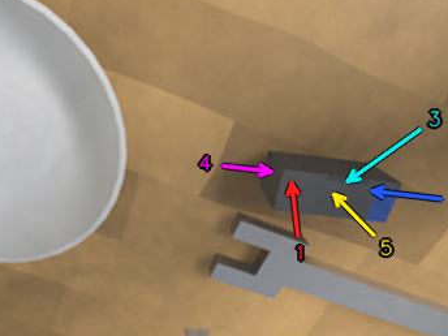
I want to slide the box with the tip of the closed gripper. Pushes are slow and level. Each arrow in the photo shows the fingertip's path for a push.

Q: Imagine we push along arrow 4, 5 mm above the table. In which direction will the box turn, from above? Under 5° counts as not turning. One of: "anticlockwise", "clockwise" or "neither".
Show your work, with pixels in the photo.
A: The push goes from (223, 166) to (270, 171).
In the photo, it goes mostly right.
The center of mass is at (324, 185). Projected to the push's height, it's at (317, 177).
The push's line passes through the center of mass.
Pushing right, through the center of mass, slides it with almost no turn.
Answer: neither
